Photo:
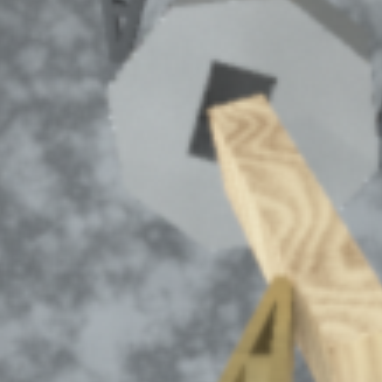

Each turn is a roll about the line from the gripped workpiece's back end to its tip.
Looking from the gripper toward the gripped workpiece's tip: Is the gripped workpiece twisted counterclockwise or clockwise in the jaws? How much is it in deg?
Counterclockwise, 7°
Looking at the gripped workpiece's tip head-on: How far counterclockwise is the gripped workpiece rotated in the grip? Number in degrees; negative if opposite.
-7
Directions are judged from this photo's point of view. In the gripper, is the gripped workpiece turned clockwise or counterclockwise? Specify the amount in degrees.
Counterclockwise, 7°
